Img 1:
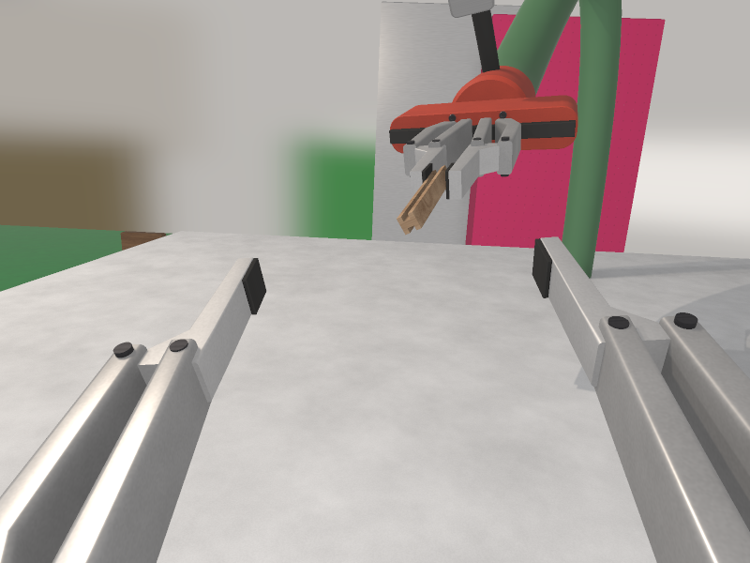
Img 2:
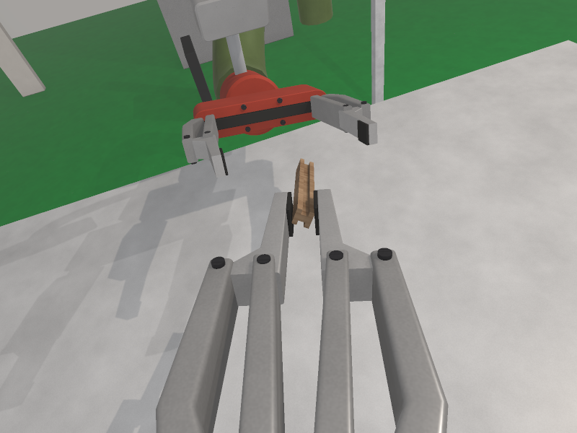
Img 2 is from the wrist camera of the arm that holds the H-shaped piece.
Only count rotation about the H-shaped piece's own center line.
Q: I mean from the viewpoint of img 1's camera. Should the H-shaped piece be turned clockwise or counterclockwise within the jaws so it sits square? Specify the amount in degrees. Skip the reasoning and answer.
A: Clockwise, 24°
